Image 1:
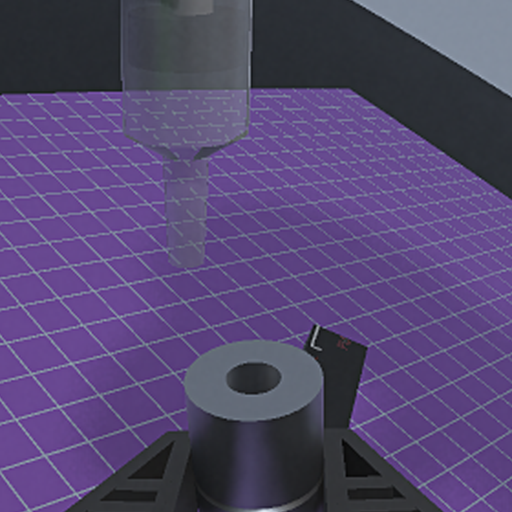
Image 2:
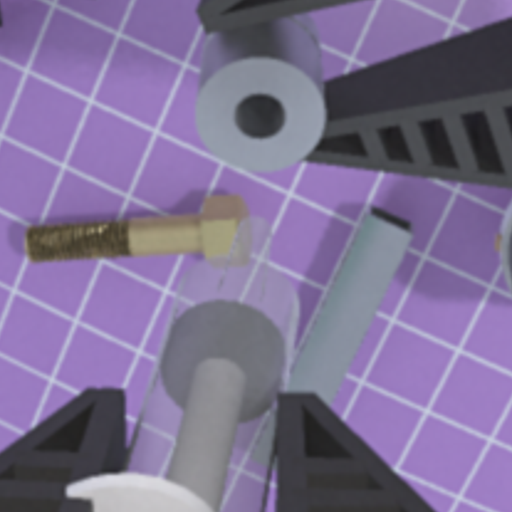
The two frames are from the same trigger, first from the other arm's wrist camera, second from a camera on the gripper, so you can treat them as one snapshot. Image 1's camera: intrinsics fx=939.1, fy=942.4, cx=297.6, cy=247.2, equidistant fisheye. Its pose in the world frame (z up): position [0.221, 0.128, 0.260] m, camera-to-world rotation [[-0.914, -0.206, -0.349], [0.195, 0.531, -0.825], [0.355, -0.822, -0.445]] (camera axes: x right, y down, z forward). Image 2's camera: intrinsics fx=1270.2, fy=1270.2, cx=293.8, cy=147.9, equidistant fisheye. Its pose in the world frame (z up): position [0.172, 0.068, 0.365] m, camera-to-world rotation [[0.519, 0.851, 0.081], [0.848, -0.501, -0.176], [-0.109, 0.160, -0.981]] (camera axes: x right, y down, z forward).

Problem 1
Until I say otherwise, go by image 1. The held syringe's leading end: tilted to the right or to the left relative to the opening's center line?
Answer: Left
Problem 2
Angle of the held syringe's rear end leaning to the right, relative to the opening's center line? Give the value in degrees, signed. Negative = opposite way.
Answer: +3.9
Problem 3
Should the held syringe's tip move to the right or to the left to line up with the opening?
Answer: Right
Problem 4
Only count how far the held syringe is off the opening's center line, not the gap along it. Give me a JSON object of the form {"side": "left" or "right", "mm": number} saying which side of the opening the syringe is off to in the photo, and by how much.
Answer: {"side": "left", "mm": 8}
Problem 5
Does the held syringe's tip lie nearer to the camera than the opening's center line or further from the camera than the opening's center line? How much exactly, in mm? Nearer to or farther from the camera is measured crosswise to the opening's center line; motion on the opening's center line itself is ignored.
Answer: Further, 4 mm
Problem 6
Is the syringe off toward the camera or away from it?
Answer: away
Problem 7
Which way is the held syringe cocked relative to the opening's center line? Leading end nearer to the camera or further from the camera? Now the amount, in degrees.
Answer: Nearer, 5.2°
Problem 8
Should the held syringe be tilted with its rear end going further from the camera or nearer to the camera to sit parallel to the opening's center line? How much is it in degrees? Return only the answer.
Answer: Nearer, 5.2°
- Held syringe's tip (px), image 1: x=186, y=260
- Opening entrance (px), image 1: x=253, y=378
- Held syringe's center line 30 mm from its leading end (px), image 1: x=186, y=25
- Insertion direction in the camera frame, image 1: [0.02, 0.89, 0.46]
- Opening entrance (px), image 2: x=259, y=116
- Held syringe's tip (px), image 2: x=255, y=230
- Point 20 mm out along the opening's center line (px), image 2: x=257, y=191
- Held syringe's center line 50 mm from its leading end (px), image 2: x=193, y=491
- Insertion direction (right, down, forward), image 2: [-0.01, -0.50, 0.86]
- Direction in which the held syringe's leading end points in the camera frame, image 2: [0.10, -0.48, 0.87]
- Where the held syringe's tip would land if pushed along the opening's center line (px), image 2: x=257, y=169
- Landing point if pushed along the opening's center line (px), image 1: x=195, y=363
